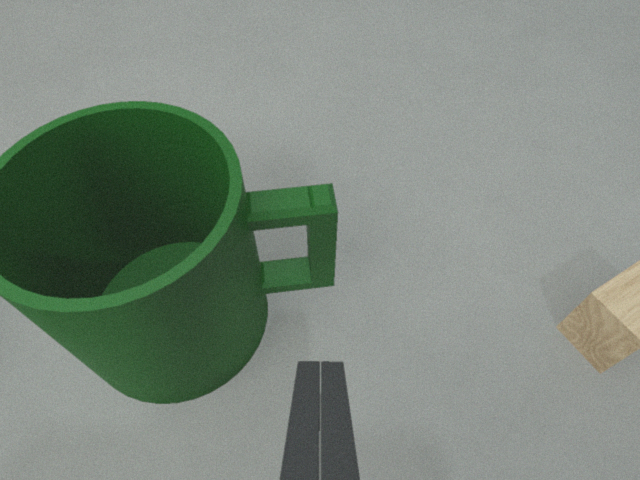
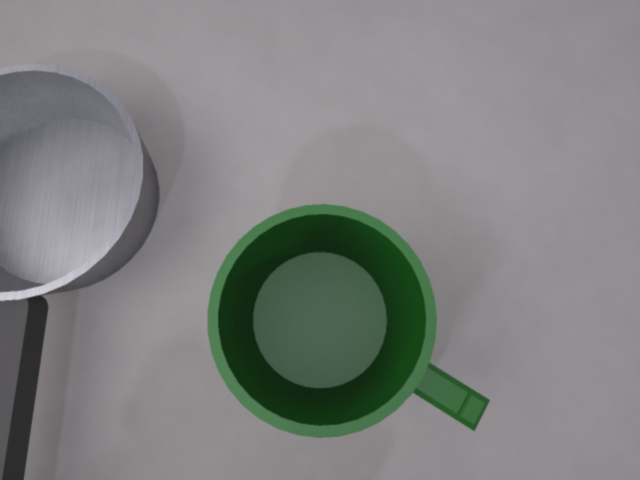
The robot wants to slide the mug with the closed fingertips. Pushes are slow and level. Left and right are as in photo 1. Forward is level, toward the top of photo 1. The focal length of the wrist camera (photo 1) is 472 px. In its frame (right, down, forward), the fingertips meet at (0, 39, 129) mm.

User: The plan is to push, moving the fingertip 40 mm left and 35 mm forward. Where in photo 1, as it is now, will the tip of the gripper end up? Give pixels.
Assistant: (194, 269)

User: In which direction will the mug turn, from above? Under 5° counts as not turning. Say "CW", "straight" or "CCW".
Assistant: straight
